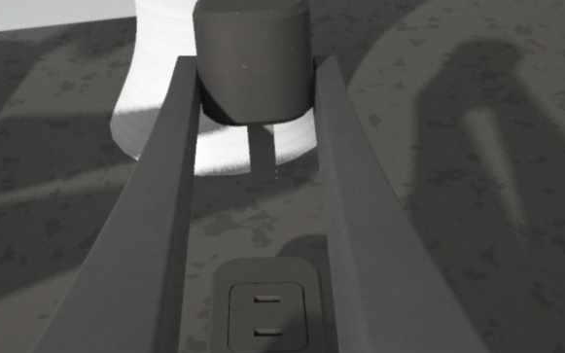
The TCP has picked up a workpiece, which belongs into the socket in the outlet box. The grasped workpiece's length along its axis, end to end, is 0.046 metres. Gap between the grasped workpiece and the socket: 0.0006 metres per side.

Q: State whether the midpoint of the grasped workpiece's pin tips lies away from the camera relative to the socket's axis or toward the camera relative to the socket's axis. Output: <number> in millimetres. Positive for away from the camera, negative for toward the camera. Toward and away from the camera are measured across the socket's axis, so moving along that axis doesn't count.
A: +4.7

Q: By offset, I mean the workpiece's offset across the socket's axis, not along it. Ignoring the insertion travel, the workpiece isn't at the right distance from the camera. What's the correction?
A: Bring it closer to the camera.

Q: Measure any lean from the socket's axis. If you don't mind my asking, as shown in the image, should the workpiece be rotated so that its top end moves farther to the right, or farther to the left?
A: Its top end should move 2.5° farther to the right.

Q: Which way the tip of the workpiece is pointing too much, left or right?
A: It points too much to the right.

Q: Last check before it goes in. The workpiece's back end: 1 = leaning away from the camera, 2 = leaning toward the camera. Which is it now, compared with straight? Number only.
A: 1

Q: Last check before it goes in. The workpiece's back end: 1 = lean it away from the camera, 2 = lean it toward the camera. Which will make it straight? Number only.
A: 2

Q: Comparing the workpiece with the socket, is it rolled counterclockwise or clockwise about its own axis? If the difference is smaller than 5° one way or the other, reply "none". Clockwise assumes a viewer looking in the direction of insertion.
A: none

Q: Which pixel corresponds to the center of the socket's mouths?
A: (267, 315)

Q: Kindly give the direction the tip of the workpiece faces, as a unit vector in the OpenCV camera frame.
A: [0.08, 0.94, 0.34]

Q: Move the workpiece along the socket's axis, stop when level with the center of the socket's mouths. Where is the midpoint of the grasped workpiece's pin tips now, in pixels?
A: (268, 303)
